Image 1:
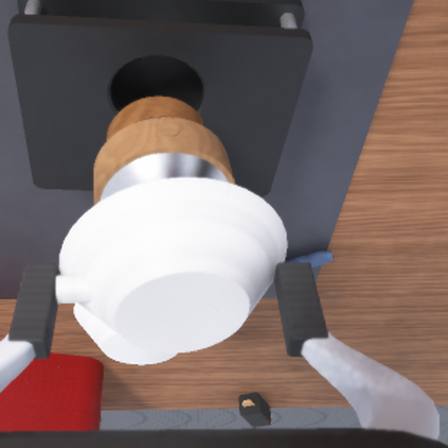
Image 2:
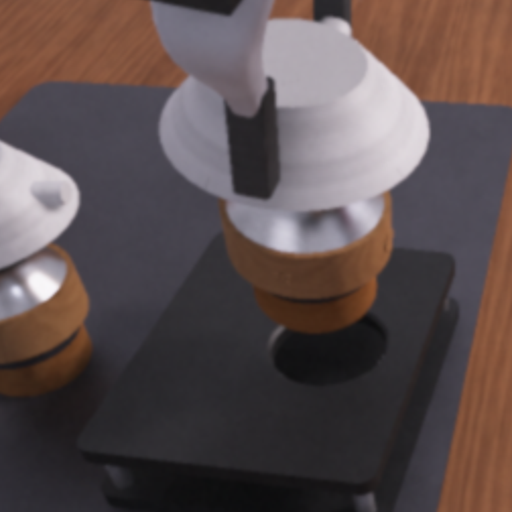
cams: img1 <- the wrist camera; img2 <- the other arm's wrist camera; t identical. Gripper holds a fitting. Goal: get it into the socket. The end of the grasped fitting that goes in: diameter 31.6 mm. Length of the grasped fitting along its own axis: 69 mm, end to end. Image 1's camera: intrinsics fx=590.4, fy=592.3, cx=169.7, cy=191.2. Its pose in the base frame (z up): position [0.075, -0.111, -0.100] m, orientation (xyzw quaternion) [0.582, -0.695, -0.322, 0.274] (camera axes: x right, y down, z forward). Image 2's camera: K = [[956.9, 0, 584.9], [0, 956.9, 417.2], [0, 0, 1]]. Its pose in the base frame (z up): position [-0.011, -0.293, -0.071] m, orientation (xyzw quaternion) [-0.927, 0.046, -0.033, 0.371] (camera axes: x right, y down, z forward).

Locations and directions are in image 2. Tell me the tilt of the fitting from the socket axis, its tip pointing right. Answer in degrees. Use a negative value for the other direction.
-4.3

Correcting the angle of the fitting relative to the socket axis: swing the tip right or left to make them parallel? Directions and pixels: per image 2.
right

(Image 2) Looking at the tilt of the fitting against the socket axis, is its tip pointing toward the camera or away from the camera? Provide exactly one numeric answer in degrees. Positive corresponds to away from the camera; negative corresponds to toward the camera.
8.1
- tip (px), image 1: [156, 135]
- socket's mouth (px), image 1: [157, 96]
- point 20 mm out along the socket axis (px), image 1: [156, 138]
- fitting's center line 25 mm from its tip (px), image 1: [163, 188]
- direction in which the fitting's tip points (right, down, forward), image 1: [-0.11, -0.68, 0.73]
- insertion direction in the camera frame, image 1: [-0.01, -0.77, 0.64]
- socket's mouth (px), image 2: [328, 343]
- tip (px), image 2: [316, 291]
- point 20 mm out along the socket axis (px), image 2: [316, 287]
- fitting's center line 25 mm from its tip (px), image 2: [308, 220]
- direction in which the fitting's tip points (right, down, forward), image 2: [-0.14, 0.60, 0.79]
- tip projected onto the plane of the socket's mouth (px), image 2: [328, 343]
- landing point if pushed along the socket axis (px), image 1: [156, 96]
